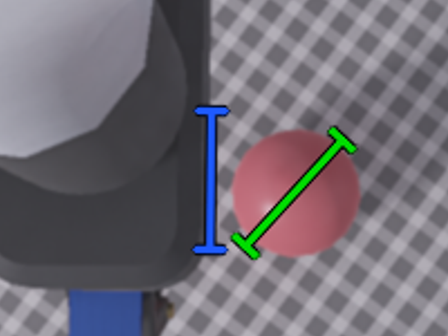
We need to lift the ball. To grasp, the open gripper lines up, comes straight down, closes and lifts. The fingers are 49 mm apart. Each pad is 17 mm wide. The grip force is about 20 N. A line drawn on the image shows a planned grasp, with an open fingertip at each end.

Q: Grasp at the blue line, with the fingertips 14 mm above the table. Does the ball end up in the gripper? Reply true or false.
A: false
